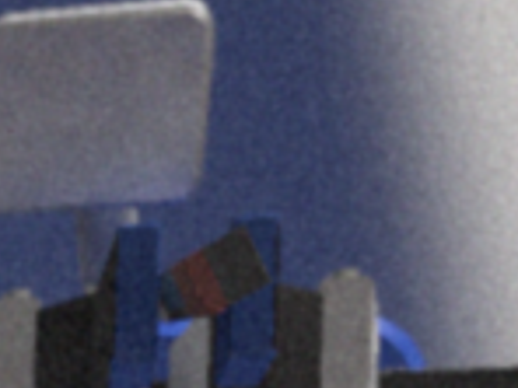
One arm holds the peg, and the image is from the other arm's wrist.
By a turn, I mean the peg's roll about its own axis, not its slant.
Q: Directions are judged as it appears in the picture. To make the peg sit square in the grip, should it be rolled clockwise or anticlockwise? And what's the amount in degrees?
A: 27 degrees clockwise
